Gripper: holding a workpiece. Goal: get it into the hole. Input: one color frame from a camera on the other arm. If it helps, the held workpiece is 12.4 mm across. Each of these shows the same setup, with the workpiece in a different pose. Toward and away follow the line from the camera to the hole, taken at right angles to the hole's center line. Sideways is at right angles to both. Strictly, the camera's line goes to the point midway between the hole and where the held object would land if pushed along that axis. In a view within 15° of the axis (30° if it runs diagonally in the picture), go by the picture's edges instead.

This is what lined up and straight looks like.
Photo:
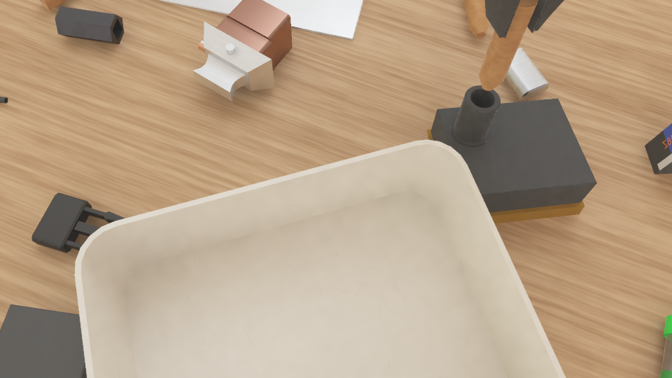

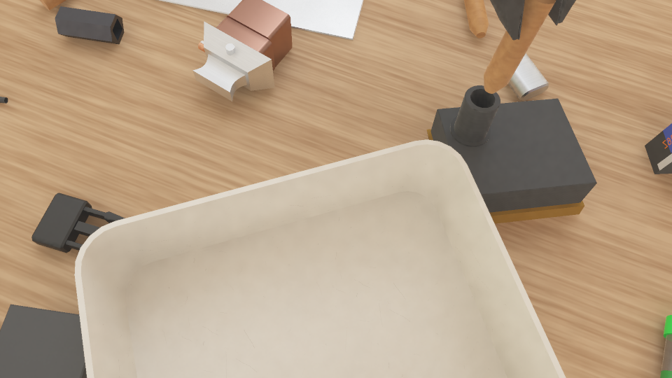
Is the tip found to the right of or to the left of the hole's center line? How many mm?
1.6 mm right
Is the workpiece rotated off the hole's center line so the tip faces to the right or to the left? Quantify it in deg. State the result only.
5° left
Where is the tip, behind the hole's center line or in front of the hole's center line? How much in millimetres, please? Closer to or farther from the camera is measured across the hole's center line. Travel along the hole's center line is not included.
2.2 mm in front
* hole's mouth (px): [482, 98]
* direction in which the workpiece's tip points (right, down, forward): [-0.17, 0.58, 0.80]

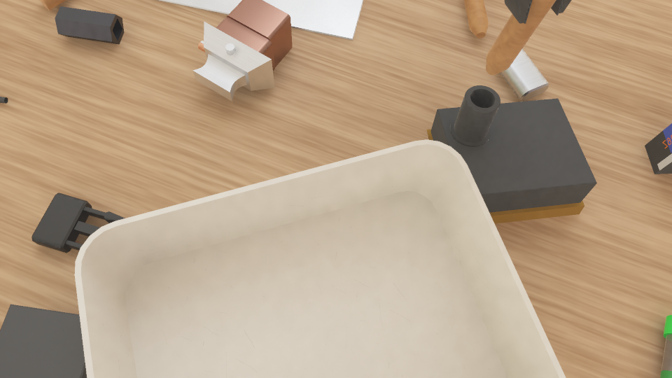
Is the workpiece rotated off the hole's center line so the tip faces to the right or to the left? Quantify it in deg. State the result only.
9° left
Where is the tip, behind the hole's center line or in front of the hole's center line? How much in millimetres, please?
6.3 mm behind
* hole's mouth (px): [482, 98]
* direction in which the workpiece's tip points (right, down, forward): [-0.18, 0.48, 0.86]

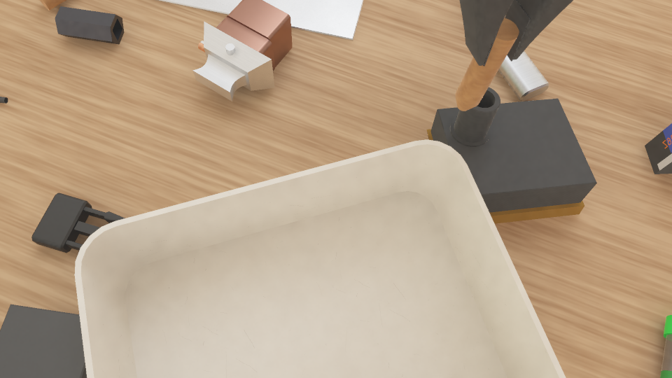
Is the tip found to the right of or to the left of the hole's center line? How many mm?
7.8 mm left
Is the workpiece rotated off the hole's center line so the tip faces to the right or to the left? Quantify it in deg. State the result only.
6° left
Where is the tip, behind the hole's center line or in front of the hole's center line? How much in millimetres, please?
11.7 mm in front
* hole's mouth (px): [482, 98]
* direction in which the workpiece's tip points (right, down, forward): [-0.10, 0.46, 0.88]

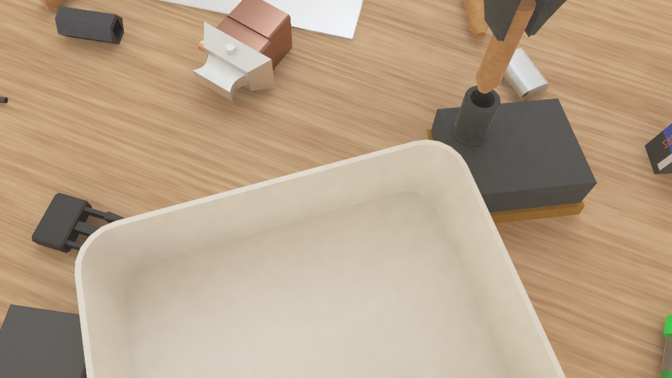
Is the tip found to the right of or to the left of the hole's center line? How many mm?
1.3 mm left
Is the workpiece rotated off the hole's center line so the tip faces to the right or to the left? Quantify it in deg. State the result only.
2° left
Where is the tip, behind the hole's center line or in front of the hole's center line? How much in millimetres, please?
2.3 mm behind
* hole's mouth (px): [482, 98]
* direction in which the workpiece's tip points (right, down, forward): [-0.06, 0.53, 0.84]

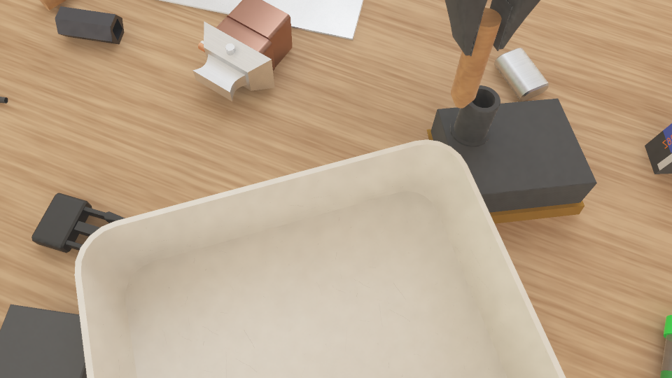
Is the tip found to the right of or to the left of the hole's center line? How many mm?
9.6 mm left
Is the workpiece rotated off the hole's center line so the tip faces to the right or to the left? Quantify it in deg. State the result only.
2° right
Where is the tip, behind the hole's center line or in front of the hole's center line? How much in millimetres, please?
8.5 mm in front
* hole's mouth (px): [482, 98]
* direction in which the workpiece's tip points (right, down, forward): [-0.01, 0.55, 0.83]

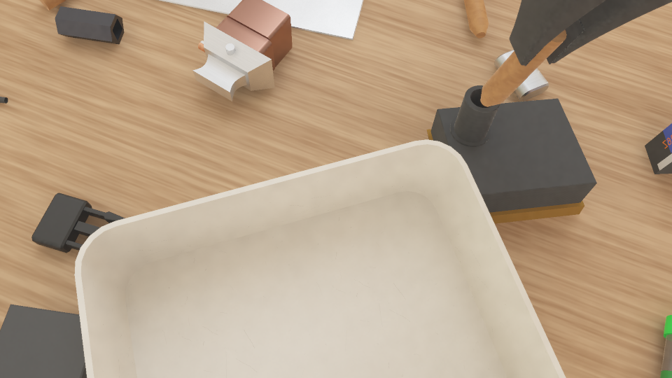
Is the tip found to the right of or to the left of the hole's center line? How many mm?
2.0 mm right
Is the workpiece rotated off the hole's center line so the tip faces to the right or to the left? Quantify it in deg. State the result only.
15° left
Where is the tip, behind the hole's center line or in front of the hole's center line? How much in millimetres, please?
6.2 mm in front
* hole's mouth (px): [482, 98]
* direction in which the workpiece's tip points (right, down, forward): [-0.26, 0.41, 0.88]

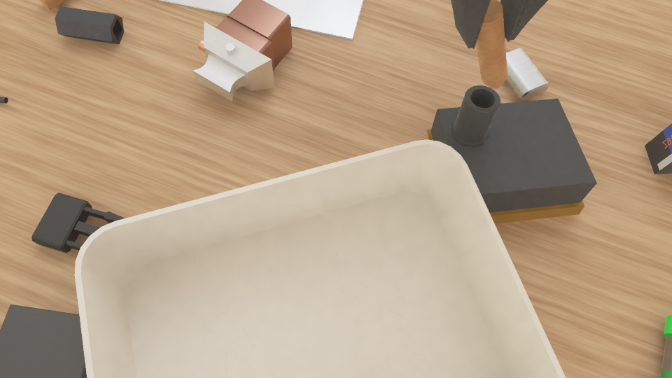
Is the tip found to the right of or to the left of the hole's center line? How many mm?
3.1 mm right
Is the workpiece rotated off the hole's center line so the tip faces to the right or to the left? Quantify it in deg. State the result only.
16° right
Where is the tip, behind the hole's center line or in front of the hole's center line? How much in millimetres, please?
2.9 mm behind
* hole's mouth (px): [482, 98]
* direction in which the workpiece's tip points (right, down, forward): [0.32, 0.40, 0.86]
